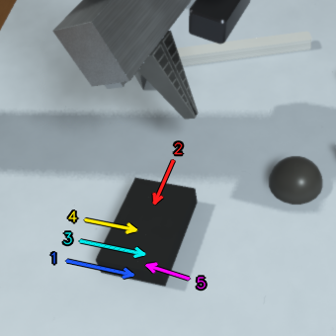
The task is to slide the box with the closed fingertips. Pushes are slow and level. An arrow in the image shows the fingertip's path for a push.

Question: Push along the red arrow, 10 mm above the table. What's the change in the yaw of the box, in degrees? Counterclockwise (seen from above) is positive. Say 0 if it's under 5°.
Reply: 0
